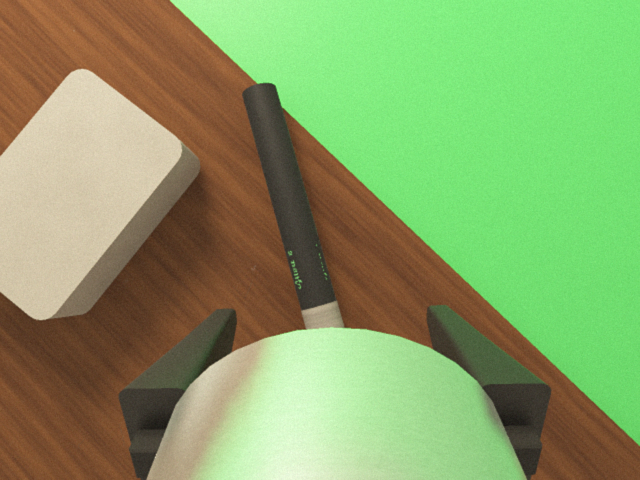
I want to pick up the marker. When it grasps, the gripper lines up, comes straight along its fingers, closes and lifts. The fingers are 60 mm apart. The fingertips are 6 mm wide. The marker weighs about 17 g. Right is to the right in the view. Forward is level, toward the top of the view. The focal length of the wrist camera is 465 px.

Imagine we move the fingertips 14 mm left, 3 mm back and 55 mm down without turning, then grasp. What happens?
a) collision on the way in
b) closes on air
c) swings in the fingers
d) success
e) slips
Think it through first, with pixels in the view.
Open fingertips: [230, 313] and [368, 311]
Their height above the table: 8 mm
Way in: clear.
The fingers overlap it by 11 mm from their tips.
Width at the pads: 16 mm
Once gripped, the pads press on it about 5° from head-on.
Weight: about 17 g
Center of mass: [300, 239]
The pads can hold that.
Answer: d
